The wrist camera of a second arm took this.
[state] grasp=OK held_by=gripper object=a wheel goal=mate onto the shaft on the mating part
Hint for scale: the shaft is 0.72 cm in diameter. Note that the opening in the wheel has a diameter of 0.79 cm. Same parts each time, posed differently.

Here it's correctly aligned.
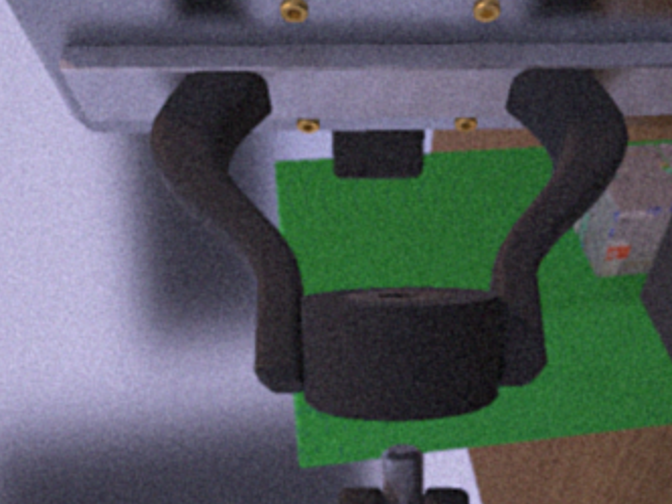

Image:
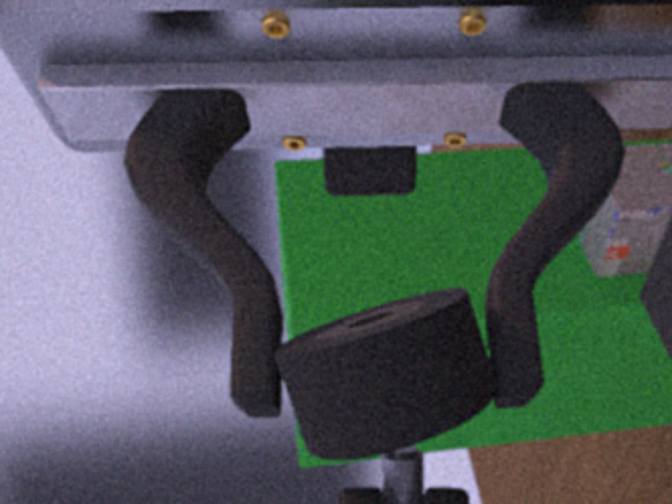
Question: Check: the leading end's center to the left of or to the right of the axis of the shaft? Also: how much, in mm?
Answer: 0.2 mm right
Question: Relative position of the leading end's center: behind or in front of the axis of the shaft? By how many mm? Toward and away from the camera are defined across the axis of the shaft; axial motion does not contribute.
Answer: 4.0 mm in front
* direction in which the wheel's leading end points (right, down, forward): [0.30, 0.95, 0.10]

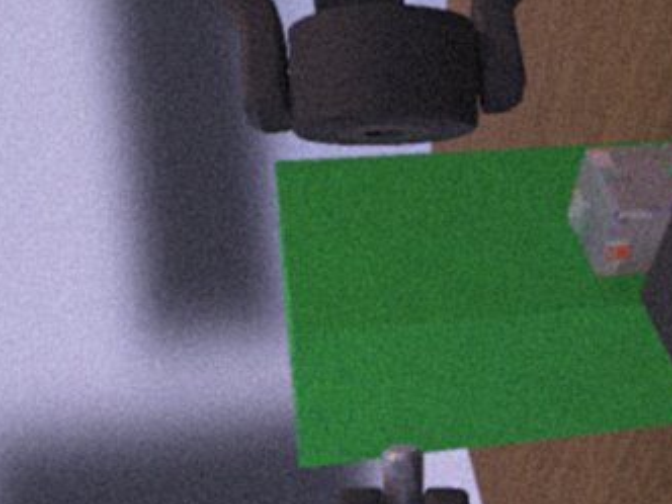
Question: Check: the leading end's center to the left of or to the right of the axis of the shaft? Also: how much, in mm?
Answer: 1.9 mm left
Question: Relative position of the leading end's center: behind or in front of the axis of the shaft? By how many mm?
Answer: 9.4 mm behind
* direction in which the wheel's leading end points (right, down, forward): [0.03, 1.00, 0.04]
